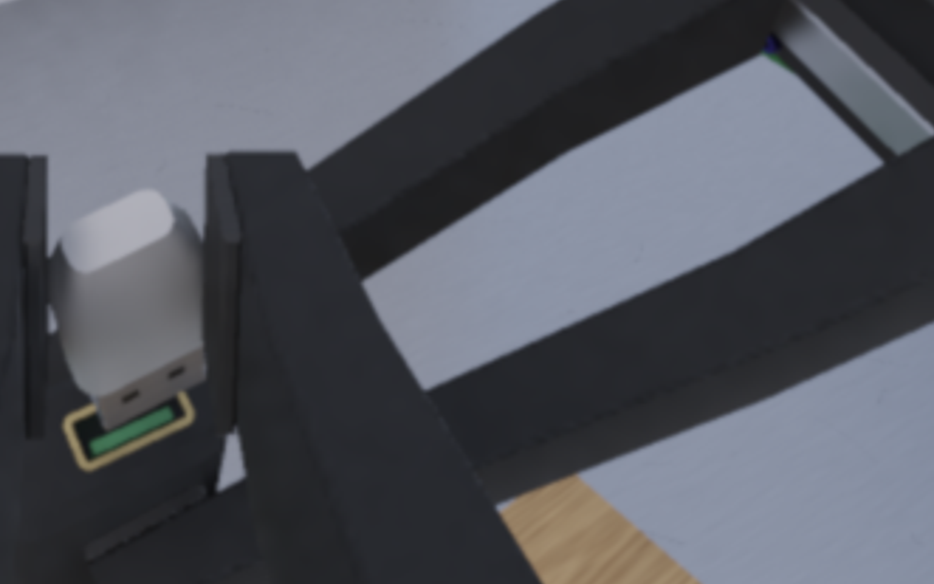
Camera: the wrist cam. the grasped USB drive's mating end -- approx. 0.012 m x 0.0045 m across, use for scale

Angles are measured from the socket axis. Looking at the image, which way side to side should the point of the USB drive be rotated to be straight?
Left
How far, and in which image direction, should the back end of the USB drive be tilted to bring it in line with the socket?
6° to the right
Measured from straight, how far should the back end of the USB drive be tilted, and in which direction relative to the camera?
3°, away from the camera
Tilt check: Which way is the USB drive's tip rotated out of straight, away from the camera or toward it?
The tip is rotated 3° away from the camera.
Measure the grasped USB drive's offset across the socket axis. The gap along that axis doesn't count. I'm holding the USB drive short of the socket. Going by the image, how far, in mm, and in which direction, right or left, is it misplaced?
2 mm, right
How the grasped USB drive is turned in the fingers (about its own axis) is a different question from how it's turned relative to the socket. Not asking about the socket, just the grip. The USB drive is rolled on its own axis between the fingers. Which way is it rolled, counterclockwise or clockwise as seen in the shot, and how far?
Counterclockwise, 24°
